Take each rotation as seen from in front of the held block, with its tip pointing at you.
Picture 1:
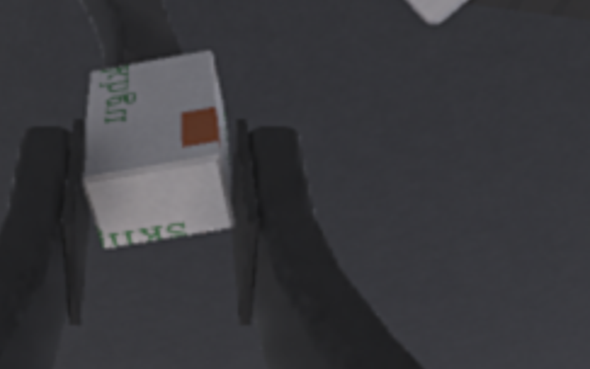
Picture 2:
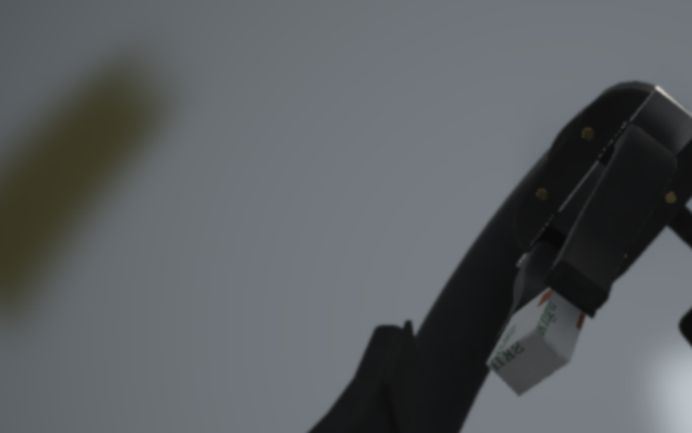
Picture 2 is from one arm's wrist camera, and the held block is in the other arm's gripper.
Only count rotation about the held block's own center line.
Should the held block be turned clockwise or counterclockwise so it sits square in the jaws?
counterclockwise
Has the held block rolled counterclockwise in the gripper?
no
